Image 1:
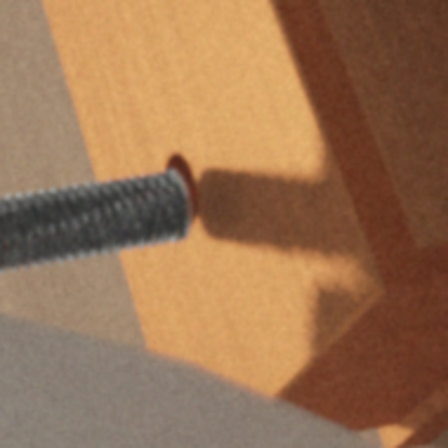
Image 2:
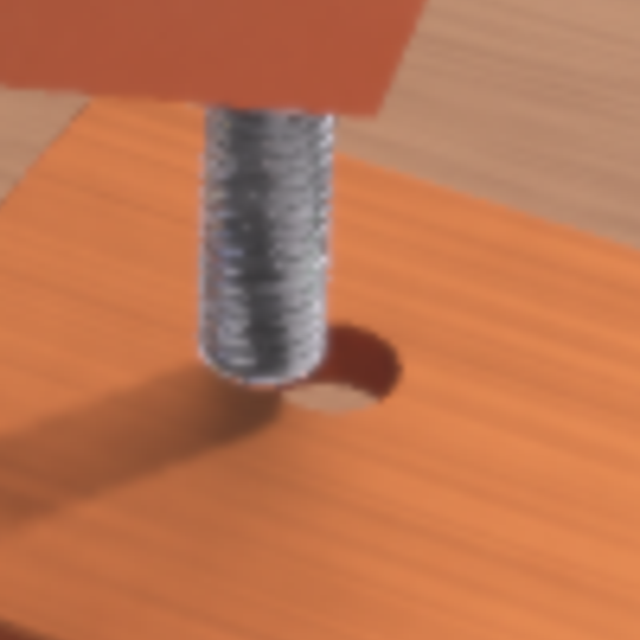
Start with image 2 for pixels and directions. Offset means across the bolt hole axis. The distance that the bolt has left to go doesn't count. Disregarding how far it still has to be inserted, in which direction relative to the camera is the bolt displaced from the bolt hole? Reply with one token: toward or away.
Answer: toward
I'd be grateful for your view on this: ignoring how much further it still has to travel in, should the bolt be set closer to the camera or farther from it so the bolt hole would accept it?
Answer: farther
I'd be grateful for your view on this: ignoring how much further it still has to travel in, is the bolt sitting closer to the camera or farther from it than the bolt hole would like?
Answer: closer
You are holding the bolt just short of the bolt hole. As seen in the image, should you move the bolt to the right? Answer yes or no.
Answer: Yes
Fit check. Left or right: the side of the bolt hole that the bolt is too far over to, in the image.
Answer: Left
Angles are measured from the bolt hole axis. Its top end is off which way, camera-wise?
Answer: Away from the camera.
